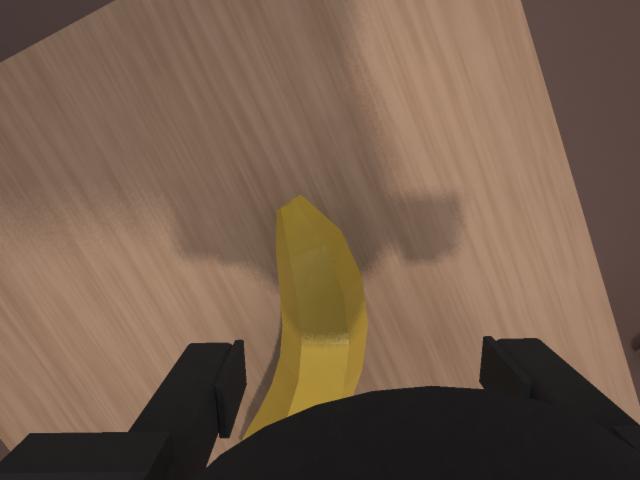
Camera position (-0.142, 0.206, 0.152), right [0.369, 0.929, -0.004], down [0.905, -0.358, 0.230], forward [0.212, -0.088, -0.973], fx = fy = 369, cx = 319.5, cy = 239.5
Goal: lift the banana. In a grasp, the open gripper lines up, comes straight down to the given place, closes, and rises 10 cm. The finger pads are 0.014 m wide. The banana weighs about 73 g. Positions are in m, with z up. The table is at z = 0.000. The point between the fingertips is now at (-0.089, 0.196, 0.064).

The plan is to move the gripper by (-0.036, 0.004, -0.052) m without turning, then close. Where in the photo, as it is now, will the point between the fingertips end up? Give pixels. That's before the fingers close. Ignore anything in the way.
(324, 204)

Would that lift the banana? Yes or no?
No

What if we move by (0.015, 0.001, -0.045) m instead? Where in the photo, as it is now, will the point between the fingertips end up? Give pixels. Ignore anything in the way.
(365, 327)

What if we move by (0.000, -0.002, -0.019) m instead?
(349, 329)

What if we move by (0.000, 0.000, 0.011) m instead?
(367, 386)

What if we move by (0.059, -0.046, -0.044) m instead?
(298, 455)

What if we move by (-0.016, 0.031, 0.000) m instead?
(459, 263)

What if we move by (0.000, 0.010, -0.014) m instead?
(389, 324)

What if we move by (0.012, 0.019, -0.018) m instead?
(425, 341)
